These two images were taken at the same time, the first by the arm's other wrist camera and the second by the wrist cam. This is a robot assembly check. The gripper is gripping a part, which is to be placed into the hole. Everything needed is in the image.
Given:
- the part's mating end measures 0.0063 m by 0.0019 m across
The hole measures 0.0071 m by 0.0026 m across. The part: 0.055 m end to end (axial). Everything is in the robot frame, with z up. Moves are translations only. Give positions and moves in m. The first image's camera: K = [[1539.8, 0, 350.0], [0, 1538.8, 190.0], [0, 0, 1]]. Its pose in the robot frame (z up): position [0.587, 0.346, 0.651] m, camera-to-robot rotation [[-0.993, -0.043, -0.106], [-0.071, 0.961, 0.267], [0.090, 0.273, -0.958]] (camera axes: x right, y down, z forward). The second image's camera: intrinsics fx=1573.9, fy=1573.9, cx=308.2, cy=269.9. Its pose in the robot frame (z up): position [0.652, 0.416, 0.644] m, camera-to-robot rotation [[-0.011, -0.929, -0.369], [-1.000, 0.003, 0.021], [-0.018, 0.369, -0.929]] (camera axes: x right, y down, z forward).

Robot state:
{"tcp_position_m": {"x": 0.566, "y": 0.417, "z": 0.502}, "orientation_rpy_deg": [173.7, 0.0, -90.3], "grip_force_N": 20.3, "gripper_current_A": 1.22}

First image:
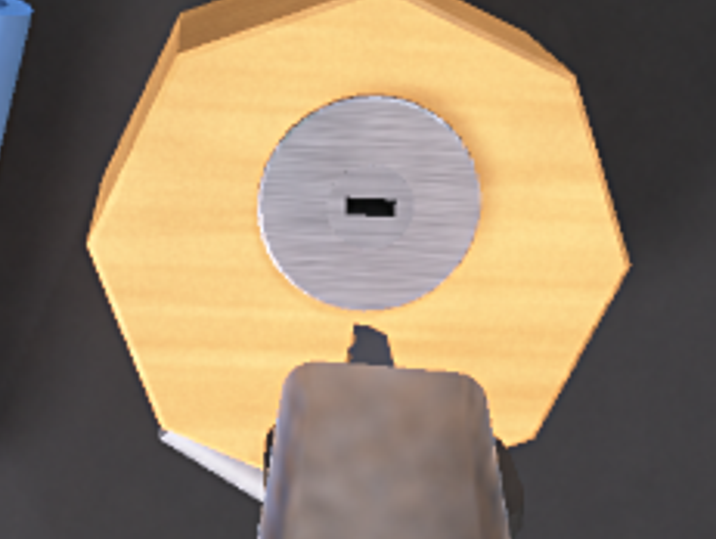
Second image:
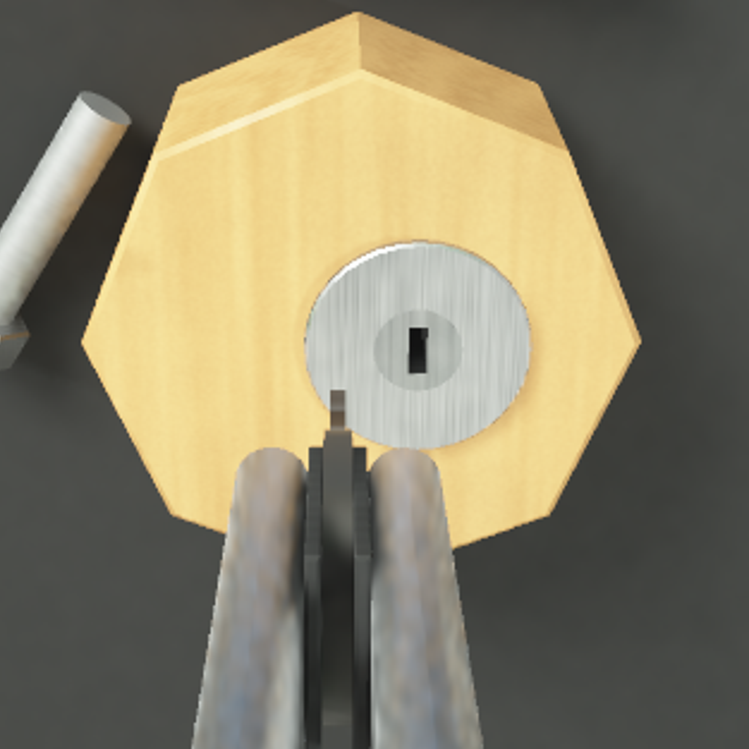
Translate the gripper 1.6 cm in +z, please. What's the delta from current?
{"x": 0.000, "y": 0.000, "z": 0.016}

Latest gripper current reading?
1.22 A

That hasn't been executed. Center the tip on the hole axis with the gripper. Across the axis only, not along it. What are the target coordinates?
{"x": 0.563, "y": 0.406, "z": 0.502}
